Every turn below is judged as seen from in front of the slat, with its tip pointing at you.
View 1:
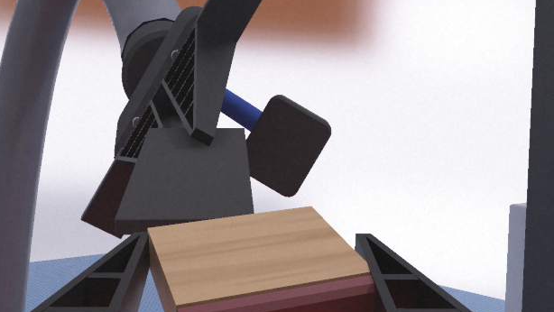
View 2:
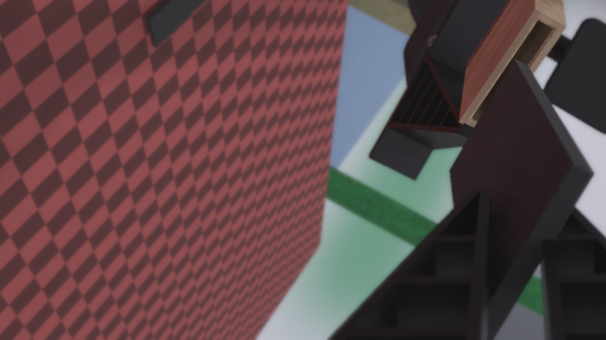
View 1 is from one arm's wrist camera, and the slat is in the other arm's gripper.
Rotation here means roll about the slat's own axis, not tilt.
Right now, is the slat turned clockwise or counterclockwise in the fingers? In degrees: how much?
31 degrees counterclockwise
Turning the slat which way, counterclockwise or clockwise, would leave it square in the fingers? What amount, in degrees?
31 degrees clockwise
